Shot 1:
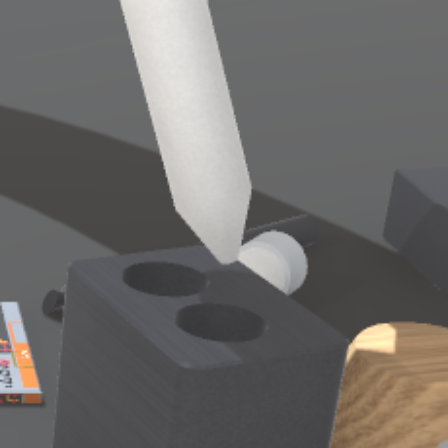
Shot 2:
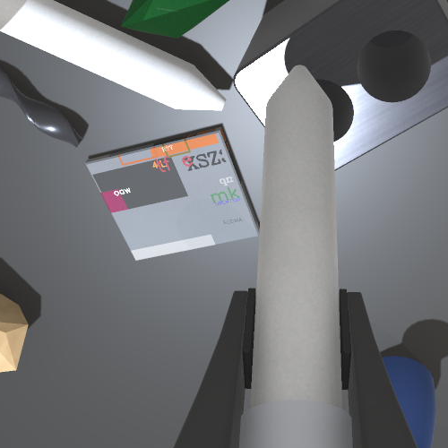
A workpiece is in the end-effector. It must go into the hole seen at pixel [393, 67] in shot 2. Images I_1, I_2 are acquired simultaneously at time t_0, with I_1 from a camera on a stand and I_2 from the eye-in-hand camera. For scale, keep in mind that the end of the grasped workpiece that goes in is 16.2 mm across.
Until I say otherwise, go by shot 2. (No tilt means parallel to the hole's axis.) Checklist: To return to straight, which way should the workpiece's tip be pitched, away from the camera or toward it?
The tip should be pitched 20° away from the camera.
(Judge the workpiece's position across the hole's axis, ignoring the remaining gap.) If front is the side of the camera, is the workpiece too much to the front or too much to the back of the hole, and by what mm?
Too much to the back, 1.3 mm.
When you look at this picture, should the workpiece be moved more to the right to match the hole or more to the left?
right
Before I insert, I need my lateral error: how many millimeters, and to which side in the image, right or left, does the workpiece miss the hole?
23.9 mm, left
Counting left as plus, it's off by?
23.9 mm
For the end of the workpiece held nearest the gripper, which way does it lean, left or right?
right
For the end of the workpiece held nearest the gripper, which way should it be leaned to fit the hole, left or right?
left
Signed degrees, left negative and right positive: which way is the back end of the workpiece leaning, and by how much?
+5°
